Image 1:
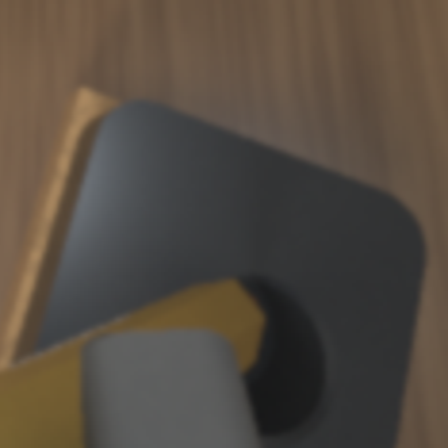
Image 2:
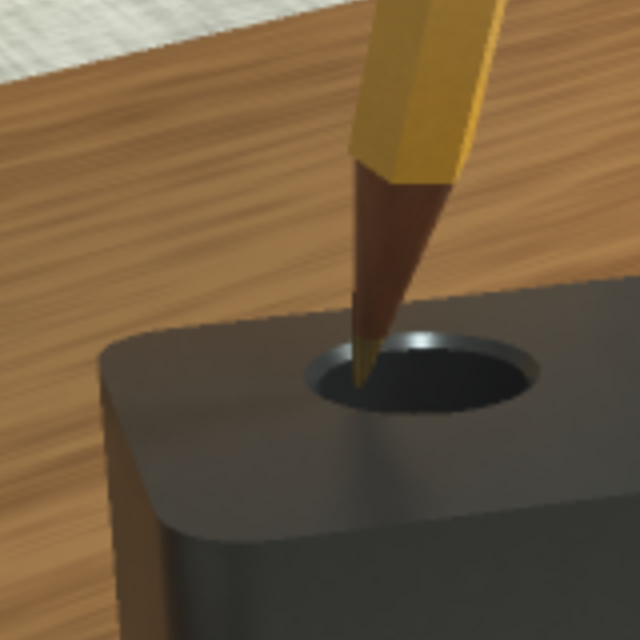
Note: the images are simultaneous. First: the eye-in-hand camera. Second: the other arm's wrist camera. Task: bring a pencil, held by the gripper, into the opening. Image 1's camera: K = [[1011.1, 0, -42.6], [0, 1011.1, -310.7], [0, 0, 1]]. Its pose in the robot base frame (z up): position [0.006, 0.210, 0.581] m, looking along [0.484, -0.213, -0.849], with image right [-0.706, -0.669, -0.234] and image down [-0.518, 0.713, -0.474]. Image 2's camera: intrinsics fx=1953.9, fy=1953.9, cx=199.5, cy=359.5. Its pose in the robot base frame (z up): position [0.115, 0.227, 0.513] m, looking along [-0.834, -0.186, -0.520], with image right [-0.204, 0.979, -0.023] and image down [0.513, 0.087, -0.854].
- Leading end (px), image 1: [255, 302]
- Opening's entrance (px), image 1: [261, 358]
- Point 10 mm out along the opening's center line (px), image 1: [283, 376]
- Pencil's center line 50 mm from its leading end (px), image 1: [146, 374]
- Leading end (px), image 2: [358, 383]
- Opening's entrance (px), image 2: [421, 371]
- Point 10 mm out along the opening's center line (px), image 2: [418, 234]
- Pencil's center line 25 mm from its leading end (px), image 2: [427, 67]
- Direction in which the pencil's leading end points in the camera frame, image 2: [-0.12, 0.78, 0.62]
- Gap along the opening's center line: 0 mm
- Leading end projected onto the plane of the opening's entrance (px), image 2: [358, 390]
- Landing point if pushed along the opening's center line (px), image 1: [254, 302]

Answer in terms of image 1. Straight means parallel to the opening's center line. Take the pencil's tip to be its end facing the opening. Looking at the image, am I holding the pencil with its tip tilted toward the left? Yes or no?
No

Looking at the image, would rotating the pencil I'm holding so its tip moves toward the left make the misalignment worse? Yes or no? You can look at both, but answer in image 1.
No

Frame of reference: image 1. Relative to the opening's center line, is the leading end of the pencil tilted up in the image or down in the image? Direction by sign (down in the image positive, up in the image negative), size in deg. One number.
0.6

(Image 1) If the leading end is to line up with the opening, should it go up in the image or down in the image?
Down

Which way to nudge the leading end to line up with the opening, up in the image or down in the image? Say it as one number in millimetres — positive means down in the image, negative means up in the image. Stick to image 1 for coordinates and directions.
5
